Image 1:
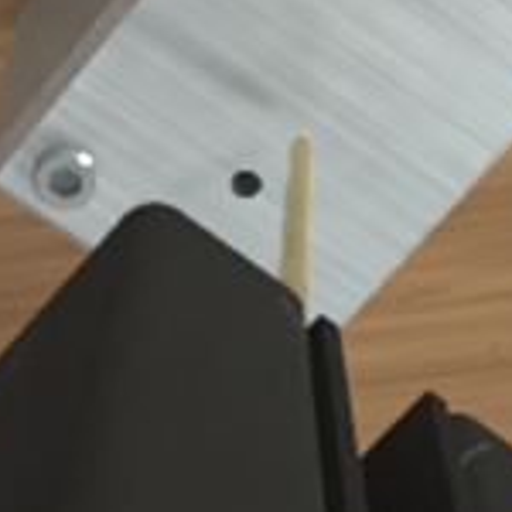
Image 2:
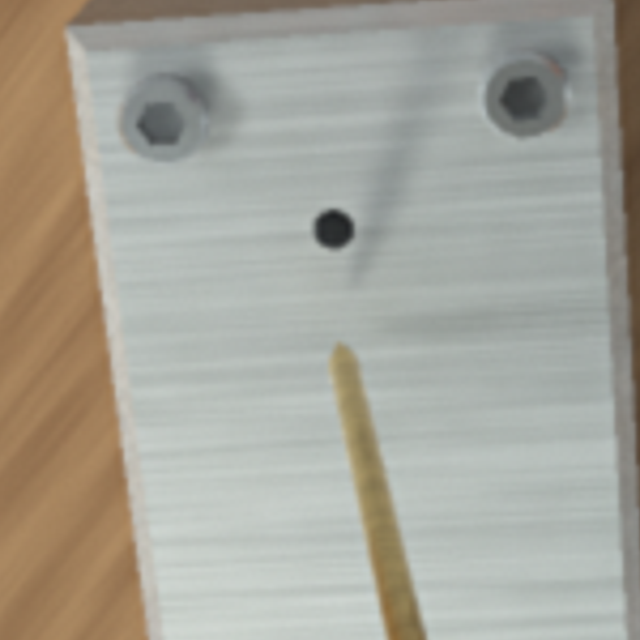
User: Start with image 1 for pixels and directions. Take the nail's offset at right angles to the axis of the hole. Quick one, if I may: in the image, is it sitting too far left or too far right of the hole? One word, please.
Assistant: right
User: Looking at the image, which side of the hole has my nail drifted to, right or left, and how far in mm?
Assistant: Right, 4.6 mm
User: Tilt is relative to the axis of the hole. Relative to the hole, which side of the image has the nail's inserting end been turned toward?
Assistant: Right
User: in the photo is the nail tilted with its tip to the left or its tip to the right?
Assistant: right
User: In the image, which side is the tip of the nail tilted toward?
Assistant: Right
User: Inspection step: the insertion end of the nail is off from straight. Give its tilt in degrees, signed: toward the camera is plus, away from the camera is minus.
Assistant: -9°
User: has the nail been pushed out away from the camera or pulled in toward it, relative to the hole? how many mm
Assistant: pulled in toward the camera, 4.7 mm
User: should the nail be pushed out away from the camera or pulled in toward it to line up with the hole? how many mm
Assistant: pushed out away from the camera, 4.7 mm
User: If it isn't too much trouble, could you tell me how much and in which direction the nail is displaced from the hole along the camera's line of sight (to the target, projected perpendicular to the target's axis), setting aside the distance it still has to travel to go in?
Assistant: 4.7 mm toward the camera
